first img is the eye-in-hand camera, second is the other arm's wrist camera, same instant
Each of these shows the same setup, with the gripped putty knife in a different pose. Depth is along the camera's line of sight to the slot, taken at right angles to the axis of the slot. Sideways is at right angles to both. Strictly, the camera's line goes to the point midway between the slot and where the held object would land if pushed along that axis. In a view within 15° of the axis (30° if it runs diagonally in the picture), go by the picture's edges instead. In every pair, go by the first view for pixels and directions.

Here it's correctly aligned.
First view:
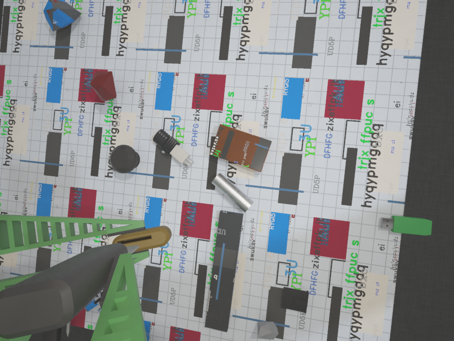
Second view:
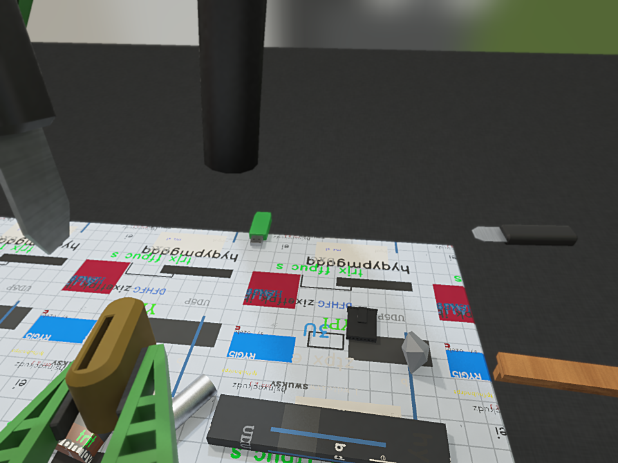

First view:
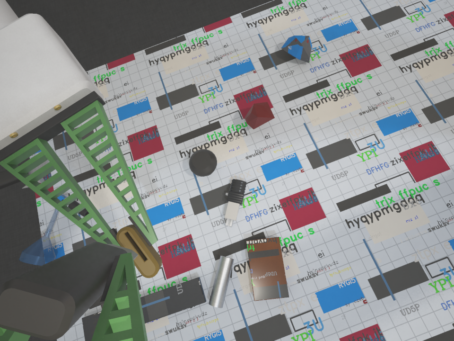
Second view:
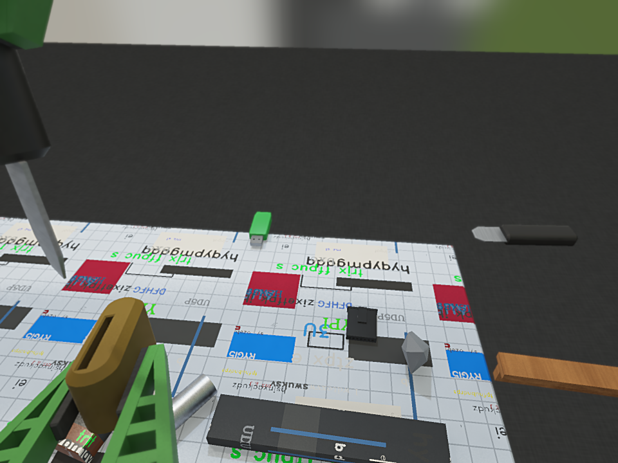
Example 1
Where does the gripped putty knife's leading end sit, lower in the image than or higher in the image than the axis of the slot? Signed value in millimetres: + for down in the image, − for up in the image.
-4.0
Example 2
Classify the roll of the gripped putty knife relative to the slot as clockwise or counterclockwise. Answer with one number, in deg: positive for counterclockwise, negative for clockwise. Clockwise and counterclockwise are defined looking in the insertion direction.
36
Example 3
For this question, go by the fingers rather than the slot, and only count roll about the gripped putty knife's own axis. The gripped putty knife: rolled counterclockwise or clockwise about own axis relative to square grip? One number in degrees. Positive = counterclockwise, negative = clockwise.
-28
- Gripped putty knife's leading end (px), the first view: [122, 247]
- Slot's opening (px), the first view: [135, 246]
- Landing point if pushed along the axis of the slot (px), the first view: [131, 241]
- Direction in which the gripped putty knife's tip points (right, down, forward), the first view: [-0.11, 0.09, 0.99]

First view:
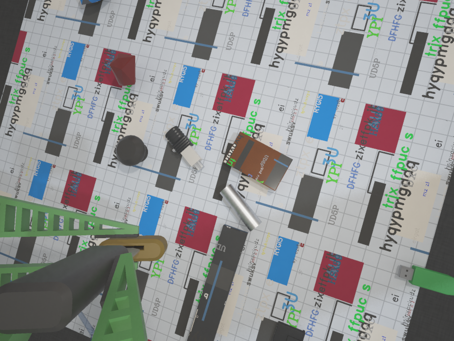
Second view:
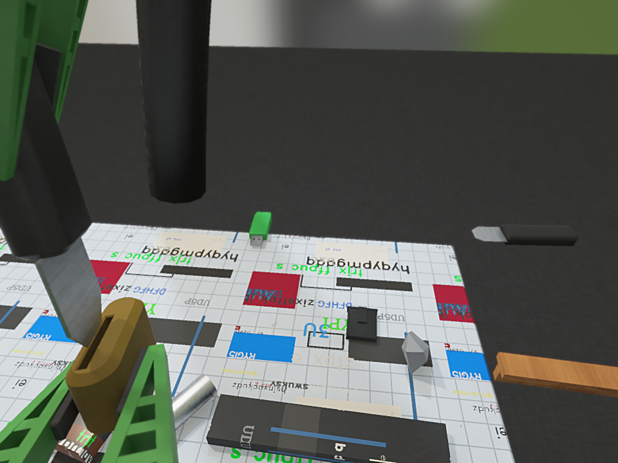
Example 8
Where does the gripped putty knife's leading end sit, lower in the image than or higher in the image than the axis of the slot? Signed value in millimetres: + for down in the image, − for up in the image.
-0.2
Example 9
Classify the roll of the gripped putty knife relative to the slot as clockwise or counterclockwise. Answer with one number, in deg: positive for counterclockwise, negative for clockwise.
0
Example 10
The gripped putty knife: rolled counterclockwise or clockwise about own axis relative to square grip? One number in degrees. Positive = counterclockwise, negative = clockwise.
-10
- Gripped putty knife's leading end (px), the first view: [123, 248]
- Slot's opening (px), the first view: [123, 248]
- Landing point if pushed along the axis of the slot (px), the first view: [124, 247]
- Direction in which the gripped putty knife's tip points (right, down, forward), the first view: [-0.09, 0.10, 0.99]

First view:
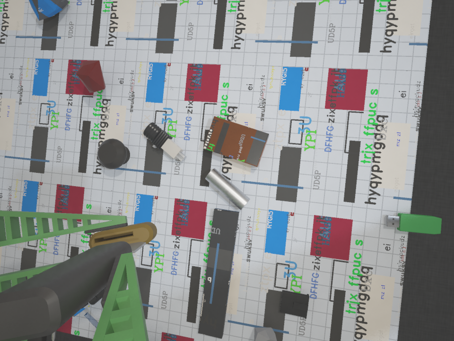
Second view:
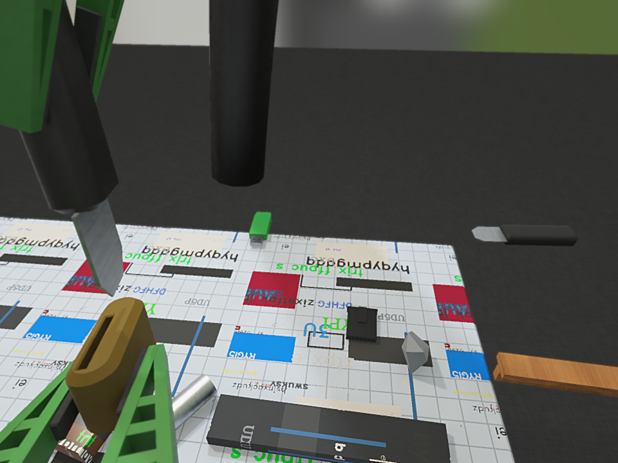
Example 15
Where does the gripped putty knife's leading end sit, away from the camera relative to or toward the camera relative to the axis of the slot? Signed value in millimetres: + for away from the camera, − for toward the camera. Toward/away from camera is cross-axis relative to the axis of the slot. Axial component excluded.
-10.8
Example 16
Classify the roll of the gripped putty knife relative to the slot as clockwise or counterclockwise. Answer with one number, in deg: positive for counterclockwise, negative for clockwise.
0
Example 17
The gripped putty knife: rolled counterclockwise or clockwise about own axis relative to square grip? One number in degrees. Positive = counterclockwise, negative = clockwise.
0
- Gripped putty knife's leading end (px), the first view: [130, 243]
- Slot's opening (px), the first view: [113, 237]
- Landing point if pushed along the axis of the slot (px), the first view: [134, 241]
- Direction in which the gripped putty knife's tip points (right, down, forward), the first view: [-0.02, 0.05, 1.00]

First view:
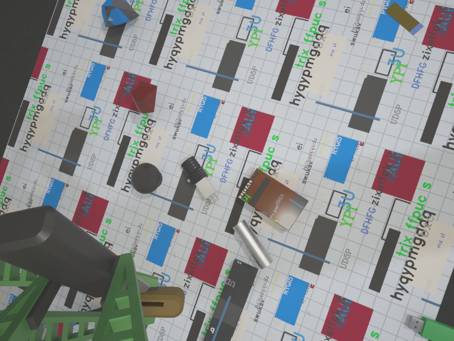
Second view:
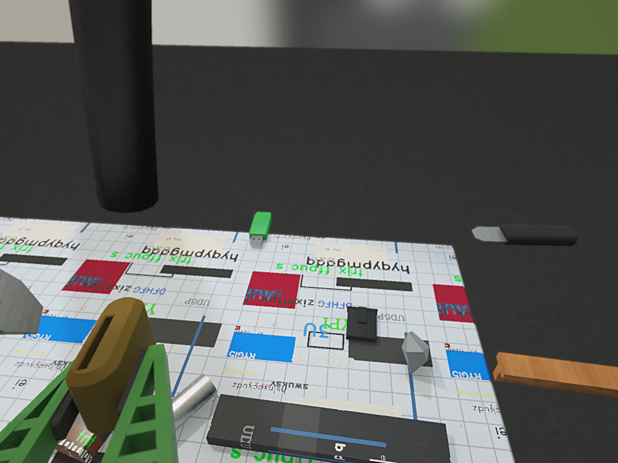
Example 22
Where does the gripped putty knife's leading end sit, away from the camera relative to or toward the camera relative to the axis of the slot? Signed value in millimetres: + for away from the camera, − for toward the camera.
-7.8
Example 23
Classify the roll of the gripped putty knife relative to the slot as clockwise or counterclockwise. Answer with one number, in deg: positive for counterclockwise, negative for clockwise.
14
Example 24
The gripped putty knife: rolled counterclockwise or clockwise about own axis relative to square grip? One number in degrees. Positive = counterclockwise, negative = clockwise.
-2
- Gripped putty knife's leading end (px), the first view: [135, 293]
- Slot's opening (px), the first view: [143, 304]
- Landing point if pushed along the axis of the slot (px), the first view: [139, 287]
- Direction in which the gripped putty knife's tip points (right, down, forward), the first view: [0.11, 0.57, 0.82]
